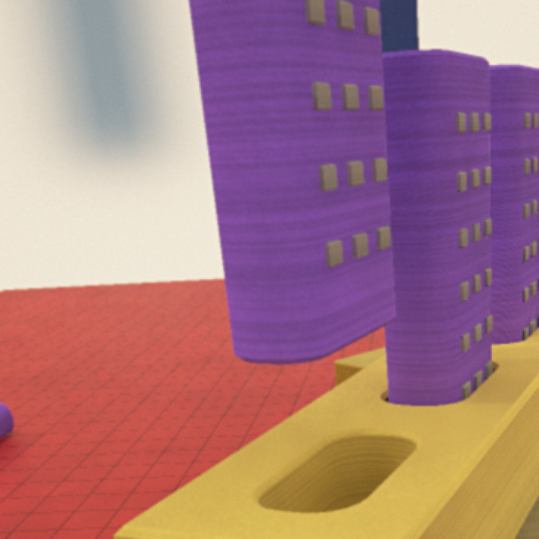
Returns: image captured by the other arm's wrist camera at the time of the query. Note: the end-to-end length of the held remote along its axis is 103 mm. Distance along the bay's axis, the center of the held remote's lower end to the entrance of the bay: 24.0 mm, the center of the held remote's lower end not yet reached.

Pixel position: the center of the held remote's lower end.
(321, 338)
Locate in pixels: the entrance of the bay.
(342, 465)
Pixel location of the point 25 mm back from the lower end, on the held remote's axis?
(308, 199)
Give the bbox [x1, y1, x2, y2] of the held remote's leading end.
[242, 317, 389, 364]
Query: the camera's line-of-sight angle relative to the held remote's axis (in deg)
78.4
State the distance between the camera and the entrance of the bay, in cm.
17.5 cm
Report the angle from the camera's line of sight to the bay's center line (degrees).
70.3
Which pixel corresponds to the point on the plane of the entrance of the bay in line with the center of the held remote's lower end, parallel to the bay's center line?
(331, 456)
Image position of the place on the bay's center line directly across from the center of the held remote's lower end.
(332, 344)
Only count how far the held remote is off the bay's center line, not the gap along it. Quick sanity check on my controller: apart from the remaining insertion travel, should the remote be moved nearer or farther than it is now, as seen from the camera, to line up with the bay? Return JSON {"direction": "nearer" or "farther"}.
{"direction": "nearer"}
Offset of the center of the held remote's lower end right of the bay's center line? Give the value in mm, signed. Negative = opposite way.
-2.1
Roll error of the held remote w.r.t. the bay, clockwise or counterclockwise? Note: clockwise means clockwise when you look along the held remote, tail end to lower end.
Clockwise
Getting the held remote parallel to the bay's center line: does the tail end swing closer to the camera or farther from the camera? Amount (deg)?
0.0°
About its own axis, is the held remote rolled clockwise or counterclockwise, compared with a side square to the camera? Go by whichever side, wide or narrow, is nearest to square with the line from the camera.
Clockwise
